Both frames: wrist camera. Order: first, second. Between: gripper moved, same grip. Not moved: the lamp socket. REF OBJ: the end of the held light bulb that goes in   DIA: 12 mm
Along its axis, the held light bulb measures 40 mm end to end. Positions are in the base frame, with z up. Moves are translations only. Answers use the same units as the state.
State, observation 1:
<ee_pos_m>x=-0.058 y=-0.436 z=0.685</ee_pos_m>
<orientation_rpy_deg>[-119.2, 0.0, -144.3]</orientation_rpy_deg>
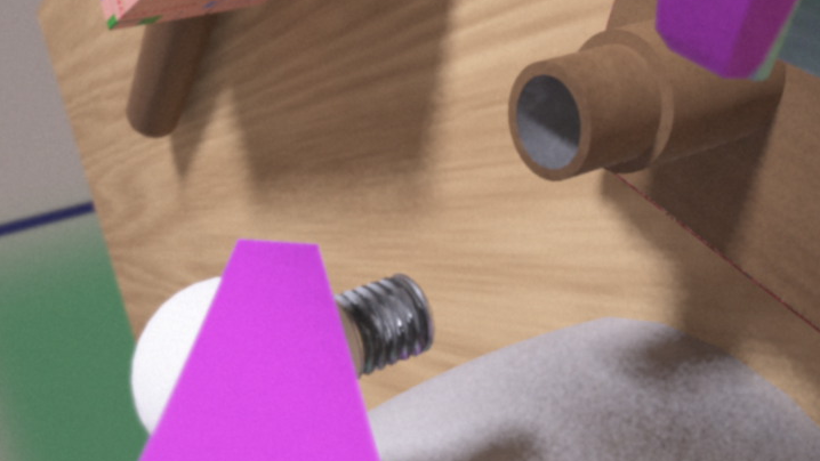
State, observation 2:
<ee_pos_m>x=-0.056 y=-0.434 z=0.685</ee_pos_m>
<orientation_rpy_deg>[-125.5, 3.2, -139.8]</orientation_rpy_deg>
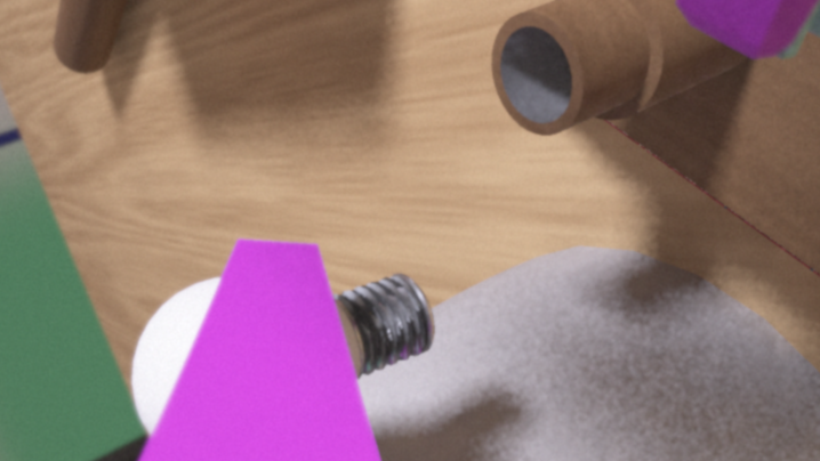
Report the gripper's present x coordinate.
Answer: -0.056 m
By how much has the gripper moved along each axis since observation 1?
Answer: x=0.002 y=0.002 z=0.000
